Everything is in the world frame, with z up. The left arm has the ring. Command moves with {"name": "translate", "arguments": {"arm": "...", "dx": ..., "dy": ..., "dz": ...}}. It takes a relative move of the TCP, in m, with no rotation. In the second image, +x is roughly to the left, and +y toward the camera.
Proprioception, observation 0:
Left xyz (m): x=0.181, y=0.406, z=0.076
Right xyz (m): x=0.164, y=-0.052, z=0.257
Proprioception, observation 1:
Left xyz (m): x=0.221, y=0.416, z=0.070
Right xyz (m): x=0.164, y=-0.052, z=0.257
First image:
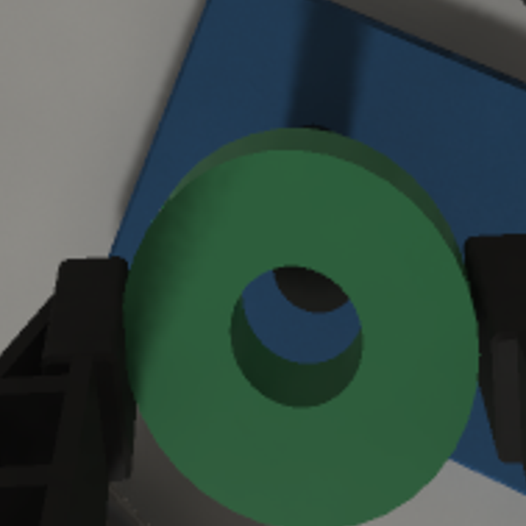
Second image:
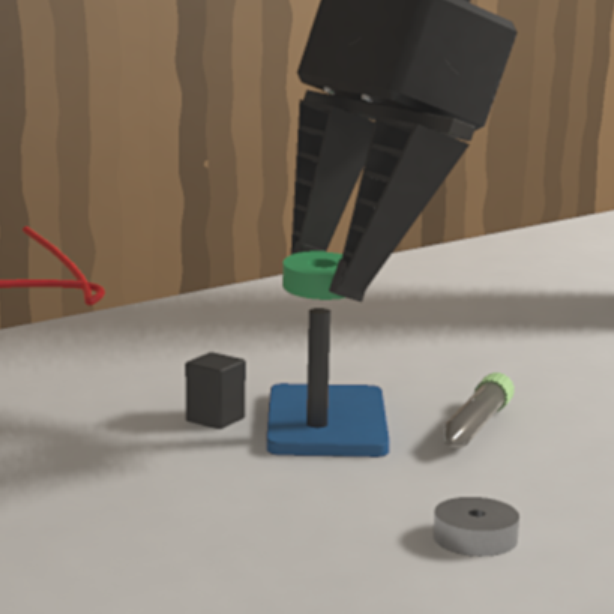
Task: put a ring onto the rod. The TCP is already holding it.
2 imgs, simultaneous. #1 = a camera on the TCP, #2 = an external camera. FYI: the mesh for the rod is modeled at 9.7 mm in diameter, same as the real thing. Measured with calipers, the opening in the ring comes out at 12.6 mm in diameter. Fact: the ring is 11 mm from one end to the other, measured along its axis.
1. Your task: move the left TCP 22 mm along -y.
{"name": "translate", "arguments": {"arm": "left", "dx": 0.000, "dy": -0.022, "dz": 0.000}}

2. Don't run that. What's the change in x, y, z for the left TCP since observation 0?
x=0.040, y=0.010, z=-0.006
